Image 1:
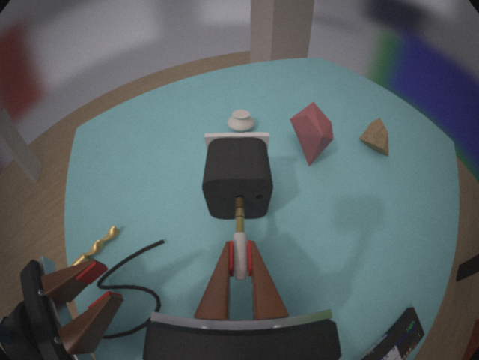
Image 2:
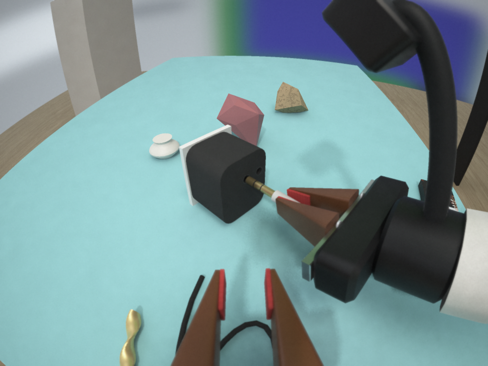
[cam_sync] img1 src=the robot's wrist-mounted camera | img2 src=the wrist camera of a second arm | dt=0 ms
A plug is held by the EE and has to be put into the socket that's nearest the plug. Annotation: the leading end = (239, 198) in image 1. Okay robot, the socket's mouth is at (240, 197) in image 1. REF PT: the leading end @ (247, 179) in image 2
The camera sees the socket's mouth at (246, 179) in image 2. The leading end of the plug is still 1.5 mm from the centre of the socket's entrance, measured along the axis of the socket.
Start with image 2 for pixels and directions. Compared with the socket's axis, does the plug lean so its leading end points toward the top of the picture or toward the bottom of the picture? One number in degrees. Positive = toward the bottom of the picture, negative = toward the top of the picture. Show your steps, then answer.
Leading end at (247, 179)
30 mm back along its center line: (275, 195)
If it were straight, that would be at (275, 195)
The difference has a component of 0.0 px toward the bottom of the picture
At about 1.29 px/mm, that's 0.0 / 1.29 = 0.0 mm
Its rear end leans asin(0.0 / 30) = 0° that way
Final answer: 0

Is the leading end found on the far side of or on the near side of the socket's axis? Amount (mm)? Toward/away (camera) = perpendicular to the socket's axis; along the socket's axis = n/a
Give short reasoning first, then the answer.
Image 2: leading end at (247, 179), socket at (246, 179)
Image 1: leading end at (239, 198), socket at (240, 197)
Let g be the gap along the axis, d the offset away from image 2's camera, and s the offset downward in image 2
s ≈ -0.2 mm
In image 2 it looks 0.8 mm out along the axis: 0.83 g + 0.56 d = 0.8
In image 1 it looks -0.4 mm across the axis (right is positive): 0.67 d - 0.74 s = -0.4
Solving: g = 1.5 mm, d = -0.8 mm
Final answer: 0.8 mm to the near side
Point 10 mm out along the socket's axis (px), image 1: (240, 208)
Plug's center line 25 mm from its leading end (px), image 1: (240, 228)
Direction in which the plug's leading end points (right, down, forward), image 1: [-0.01, -0.78, 0.62]
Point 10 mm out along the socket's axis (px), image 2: (255, 184)
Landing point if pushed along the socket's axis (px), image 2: (246, 178)
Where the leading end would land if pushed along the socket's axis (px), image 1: (239, 196)
